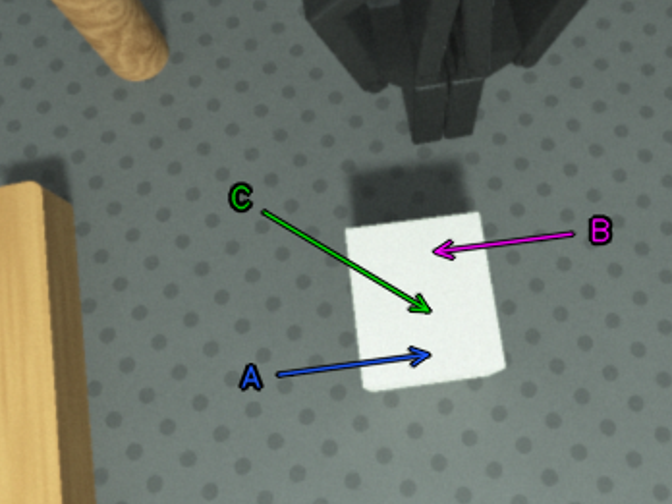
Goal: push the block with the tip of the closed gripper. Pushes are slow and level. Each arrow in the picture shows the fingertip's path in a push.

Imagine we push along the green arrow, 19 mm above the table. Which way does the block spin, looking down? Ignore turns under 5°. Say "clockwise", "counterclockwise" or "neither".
clockwise
